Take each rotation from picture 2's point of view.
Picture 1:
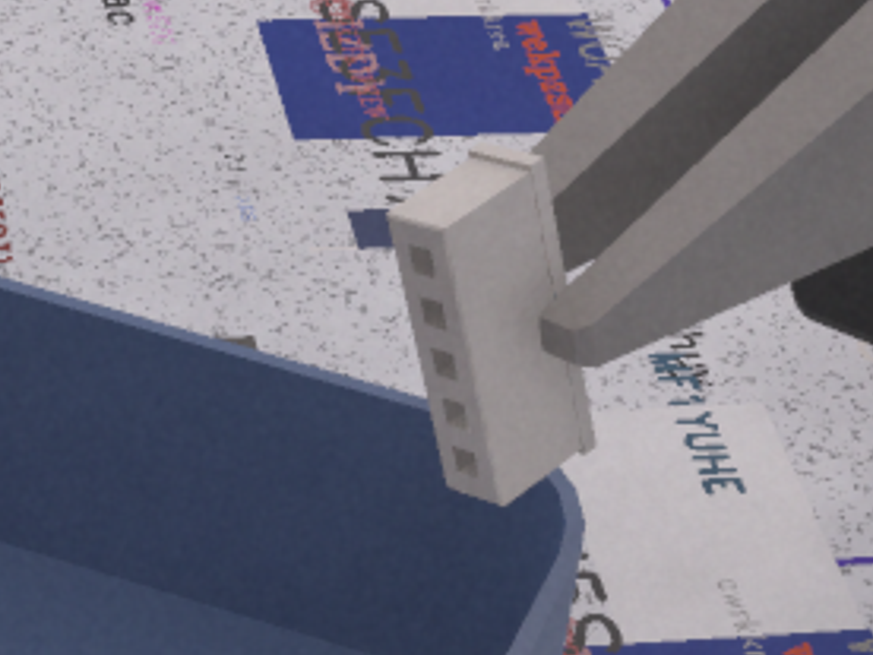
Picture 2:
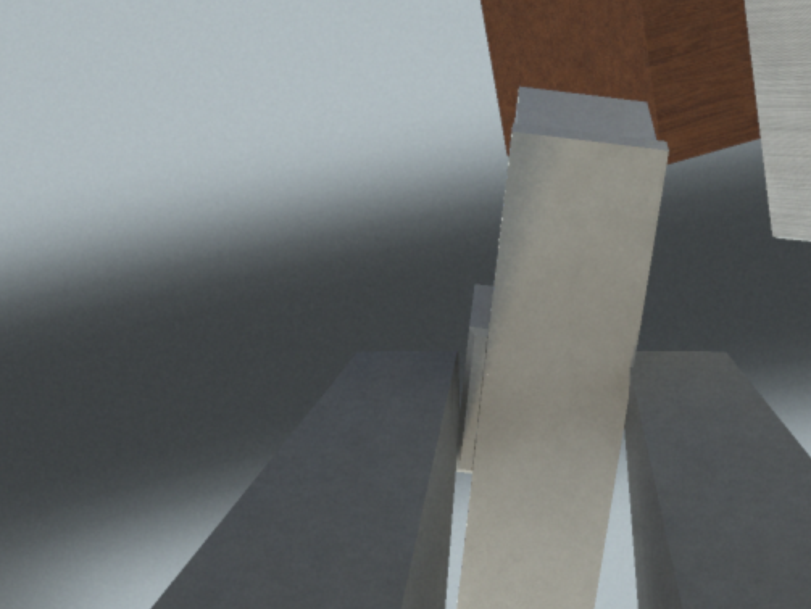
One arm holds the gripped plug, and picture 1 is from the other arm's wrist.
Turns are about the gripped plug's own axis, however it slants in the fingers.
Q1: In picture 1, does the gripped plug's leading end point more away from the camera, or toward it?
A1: Toward
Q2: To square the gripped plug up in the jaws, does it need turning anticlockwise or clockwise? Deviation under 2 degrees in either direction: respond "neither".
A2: Anticlockwise
